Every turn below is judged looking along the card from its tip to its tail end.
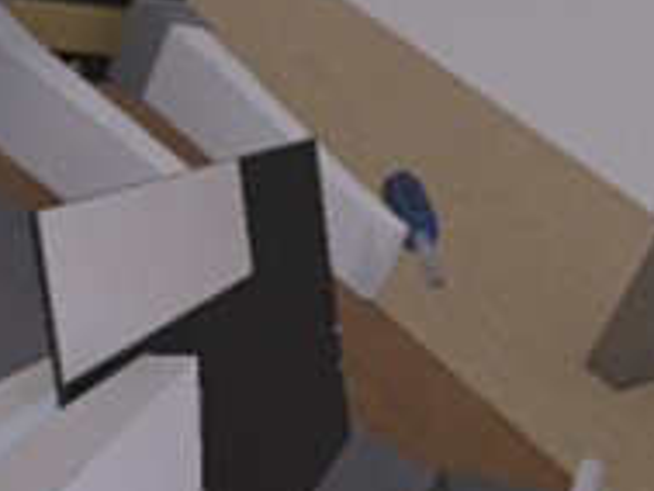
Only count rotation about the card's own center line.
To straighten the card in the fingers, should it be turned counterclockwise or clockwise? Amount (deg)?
counterclockwise, 6.1°
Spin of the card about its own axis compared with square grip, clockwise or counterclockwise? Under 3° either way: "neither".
clockwise
